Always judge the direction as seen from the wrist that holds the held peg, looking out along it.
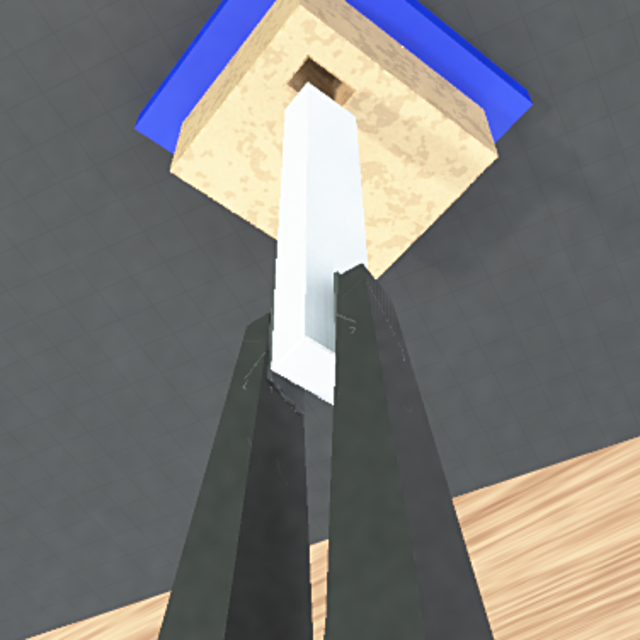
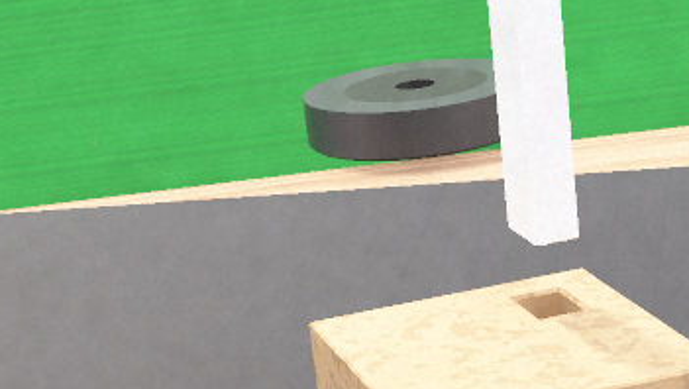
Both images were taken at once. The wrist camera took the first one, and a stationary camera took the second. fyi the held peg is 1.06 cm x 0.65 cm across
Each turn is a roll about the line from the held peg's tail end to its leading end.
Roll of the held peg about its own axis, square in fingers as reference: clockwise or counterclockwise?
counterclockwise
